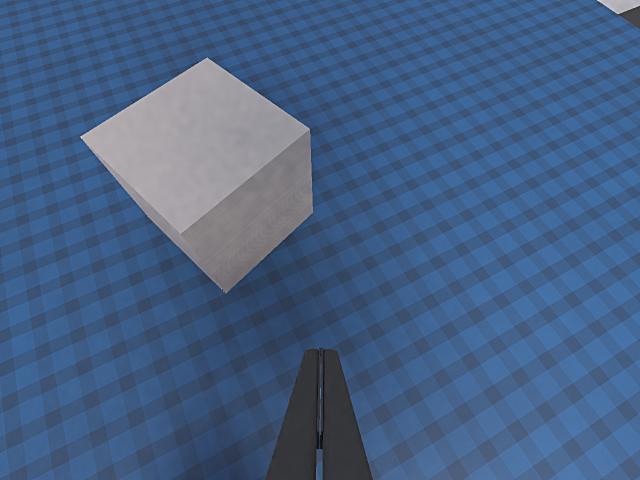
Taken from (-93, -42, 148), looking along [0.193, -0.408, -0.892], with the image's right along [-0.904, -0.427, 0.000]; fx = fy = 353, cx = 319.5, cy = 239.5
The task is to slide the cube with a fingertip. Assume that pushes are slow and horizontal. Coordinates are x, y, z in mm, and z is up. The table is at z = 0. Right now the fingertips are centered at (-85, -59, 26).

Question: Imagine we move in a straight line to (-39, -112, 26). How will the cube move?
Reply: It slides, and turns counterclockwise by about 15° (seen from above).
